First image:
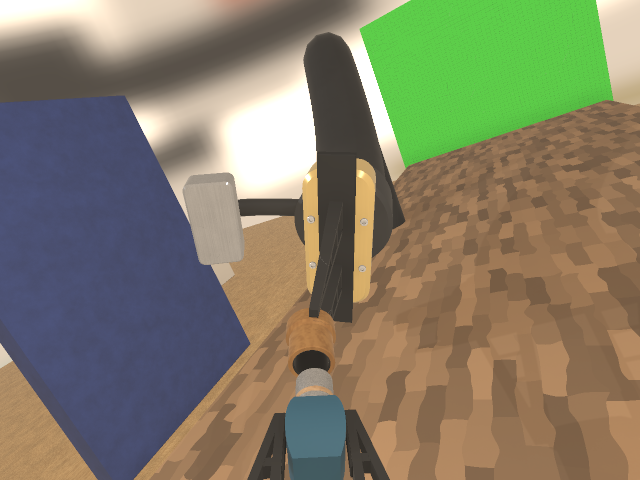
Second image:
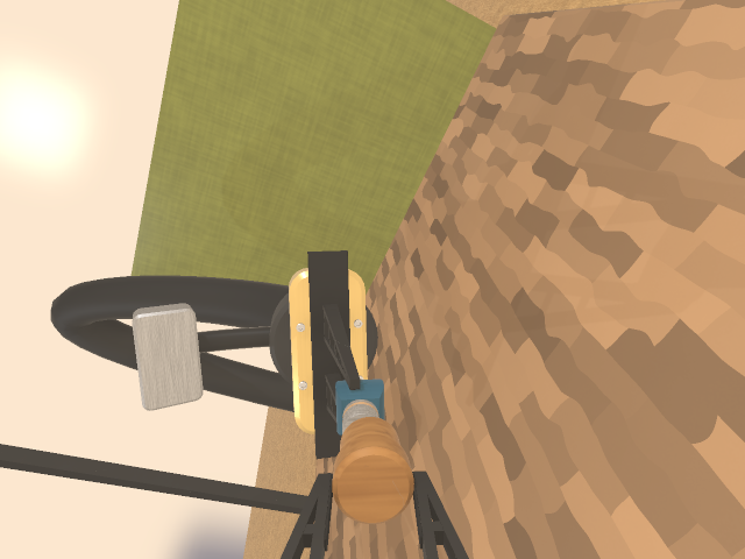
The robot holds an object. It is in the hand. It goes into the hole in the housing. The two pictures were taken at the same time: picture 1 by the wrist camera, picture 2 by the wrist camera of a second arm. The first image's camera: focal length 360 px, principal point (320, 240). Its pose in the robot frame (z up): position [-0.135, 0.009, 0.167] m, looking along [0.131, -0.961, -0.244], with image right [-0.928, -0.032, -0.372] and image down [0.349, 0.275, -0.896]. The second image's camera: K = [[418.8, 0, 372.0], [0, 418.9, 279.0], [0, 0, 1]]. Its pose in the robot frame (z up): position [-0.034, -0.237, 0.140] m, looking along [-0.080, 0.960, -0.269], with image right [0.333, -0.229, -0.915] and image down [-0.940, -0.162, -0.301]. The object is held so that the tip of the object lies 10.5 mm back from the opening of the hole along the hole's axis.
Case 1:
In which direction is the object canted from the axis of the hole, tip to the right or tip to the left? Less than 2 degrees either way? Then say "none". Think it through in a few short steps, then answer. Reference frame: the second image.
Tip at (361, 432)
30 mm back along its center line: (359, 399)
If it were straight, that would be at (359, 399)
The difference has a component of 0.0 px to the right
At about 2.39 px/mm, that's 0.0 / 2.39 = 0.0 mm
Its rear end leans asin(0.0 / 30) = 0° that way
Answer: none

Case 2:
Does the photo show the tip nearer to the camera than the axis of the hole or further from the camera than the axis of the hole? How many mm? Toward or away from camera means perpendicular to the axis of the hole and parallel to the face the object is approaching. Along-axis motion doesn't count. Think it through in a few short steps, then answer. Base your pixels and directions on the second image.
The second image: tip at (361, 432), hole at (369, 444)
The first image: tip at (314, 380), hole at (311, 364)
Let g be the gap along the axis, d the offset away from the second image's camera, and s the offset to the right in the second image
s ≈ -2.5 mm
In the second image it looks 4.3 mm out along the axis: 0.46 g - 0.89 d - 0.02 s = 4.3
In the first image it looks 5.8 mm out along the axis: 0.71 g + 0.02 d + 0.7 s = 5.8
Solving: g = 10.6 mm, d = 0.7 mm
Answer: Further, 0.7 mm

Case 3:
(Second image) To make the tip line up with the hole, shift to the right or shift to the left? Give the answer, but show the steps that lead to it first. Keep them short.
Tip at (361, 432), hole at (369, 444)
Gap along the axis ≈ 10.5 mm
Pushed straight in, it lands at (362, 447)
Its miss has a component of 7.7 px to the left
Scale that way ≈ 3.1 px/mm
Offset = 7.7 / 3.1 = 2.5 mm
Answer: Right
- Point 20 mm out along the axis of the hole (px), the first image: (312, 407)
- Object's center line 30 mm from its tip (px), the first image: (316, 460)
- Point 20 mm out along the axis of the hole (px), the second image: (367, 418)
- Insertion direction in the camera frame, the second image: [0.05, 0.10, -0.99]
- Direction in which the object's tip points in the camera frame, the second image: [0.05, 0.10, -0.99]
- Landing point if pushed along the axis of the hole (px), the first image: (313, 359)
